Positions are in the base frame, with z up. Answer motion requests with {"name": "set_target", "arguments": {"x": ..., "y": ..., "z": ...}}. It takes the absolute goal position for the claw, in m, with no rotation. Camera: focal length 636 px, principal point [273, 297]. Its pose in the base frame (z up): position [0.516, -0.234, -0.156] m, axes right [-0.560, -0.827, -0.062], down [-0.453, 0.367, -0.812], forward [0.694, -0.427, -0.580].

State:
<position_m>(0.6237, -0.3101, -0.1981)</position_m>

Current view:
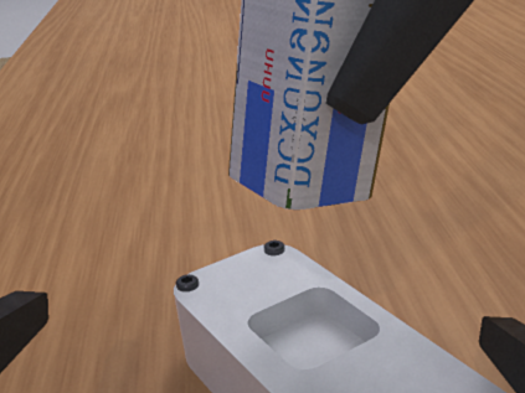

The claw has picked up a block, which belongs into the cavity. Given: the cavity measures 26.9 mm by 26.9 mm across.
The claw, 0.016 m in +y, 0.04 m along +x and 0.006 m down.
{"name": "set_target", "arguments": {"x": 0.6637, "y": -0.2941, "z": -0.2041}}

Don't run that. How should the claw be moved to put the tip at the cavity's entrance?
{"name": "set_target", "arguments": {"x": 0.6203, "y": -0.3100, "z": -0.2357}}
